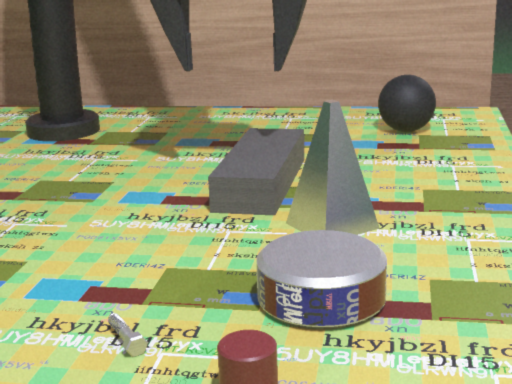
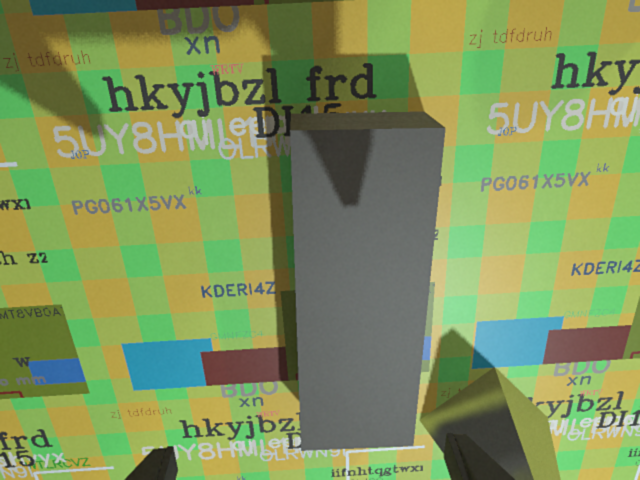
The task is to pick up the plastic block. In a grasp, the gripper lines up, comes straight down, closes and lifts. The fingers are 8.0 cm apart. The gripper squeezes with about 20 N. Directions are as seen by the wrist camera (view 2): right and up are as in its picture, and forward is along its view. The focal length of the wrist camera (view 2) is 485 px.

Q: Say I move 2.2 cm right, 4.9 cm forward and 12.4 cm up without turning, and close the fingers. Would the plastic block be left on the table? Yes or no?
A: Yes
